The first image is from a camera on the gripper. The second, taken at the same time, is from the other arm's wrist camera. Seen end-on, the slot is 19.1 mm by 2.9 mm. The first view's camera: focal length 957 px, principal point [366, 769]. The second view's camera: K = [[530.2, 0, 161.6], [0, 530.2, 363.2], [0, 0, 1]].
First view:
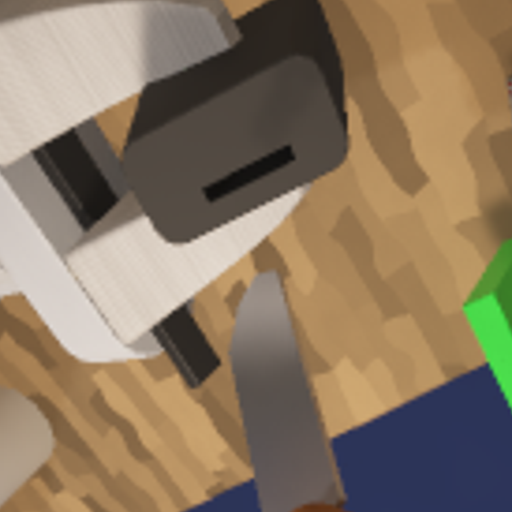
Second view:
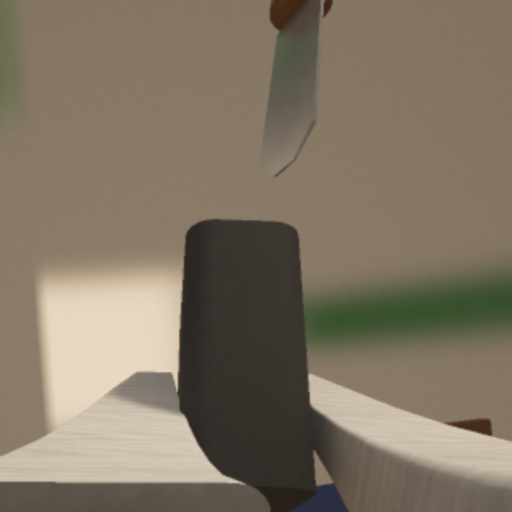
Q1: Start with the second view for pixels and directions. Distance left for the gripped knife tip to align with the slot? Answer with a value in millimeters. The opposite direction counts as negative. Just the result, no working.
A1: +8.5
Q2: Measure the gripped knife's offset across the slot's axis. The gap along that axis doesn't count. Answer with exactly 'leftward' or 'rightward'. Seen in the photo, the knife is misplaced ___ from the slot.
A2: rightward
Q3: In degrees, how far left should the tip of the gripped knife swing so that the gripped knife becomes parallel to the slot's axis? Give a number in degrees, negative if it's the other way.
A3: -6
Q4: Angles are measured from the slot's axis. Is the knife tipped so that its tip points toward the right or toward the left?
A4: Its tip points toward the left.
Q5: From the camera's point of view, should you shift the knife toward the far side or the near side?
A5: The far side
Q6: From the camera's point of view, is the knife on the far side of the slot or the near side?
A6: The near side
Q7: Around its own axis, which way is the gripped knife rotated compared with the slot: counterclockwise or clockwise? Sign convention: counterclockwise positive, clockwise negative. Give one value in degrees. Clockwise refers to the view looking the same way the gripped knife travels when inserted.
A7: +33
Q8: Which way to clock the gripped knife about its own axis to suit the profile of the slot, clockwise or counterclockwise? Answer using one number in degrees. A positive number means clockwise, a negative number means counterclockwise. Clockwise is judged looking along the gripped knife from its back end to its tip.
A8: +33
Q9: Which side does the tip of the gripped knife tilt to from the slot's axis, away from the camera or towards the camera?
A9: towards
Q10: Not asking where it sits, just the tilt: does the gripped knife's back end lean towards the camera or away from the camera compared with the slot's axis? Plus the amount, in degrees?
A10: away, 8°
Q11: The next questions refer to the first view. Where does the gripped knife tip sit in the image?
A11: [248, 290]
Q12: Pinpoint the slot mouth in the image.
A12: [248, 174]
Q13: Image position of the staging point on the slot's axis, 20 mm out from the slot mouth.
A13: [244, 217]
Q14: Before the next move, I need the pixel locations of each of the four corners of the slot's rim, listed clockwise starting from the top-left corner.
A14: [201, 188], [289, 143], [296, 159], [209, 203]
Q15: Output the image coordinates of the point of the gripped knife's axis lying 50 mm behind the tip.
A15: [291, 466]
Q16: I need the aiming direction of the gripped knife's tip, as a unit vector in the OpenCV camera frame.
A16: [-0.20, -0.81, 0.55]
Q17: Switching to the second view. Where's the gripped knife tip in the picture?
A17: [283, 169]
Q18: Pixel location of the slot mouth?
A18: [248, 287]
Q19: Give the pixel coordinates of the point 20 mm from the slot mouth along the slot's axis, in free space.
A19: [246, 210]
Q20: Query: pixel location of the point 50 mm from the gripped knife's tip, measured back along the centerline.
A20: [296, 45]
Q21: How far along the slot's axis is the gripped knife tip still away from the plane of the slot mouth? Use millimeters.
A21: 29.4 mm
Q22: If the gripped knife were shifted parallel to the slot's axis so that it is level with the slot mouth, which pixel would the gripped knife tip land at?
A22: [290, 280]
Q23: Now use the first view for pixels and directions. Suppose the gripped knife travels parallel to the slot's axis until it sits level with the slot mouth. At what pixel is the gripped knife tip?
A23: [253, 222]
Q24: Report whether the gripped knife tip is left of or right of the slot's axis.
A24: right
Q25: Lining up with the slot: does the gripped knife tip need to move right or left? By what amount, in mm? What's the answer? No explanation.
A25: left, 1.7 mm
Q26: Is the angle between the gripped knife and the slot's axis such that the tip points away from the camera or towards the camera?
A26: towards
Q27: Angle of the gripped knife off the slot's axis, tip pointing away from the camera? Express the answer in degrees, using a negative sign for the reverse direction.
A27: -3
